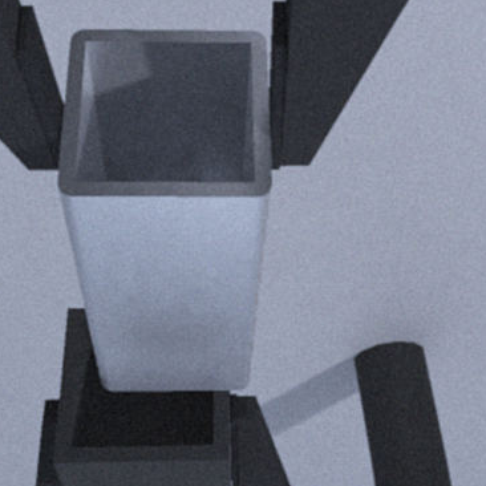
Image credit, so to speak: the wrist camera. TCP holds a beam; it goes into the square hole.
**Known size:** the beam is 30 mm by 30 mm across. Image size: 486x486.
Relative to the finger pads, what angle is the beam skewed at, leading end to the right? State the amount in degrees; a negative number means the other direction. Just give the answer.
-2

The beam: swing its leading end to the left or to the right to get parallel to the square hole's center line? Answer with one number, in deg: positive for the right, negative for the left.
2

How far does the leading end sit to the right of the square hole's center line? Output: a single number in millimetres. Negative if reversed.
8.7

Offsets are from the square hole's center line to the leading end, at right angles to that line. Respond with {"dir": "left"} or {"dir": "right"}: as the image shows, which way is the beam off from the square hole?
{"dir": "right"}

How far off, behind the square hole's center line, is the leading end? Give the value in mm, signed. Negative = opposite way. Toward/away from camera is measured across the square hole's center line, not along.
2.0

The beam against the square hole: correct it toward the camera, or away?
toward the camera

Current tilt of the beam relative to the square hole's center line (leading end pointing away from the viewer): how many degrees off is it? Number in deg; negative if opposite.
5

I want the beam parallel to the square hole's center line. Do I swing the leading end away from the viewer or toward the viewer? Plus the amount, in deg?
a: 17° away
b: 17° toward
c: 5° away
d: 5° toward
d

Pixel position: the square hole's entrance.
[144, 380]

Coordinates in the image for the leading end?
[176, 322]

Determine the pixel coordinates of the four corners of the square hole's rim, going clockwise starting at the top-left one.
[80, 320], [213, 318], [213, 445], [70, 447]

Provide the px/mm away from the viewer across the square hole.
4.1

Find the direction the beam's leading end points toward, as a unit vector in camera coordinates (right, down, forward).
[-0.03, 0.52, 0.85]

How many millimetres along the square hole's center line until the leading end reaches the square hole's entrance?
20.3 mm

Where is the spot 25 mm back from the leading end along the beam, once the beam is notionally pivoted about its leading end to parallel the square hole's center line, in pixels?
[168, 258]

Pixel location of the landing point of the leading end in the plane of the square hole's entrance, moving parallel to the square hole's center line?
[181, 365]
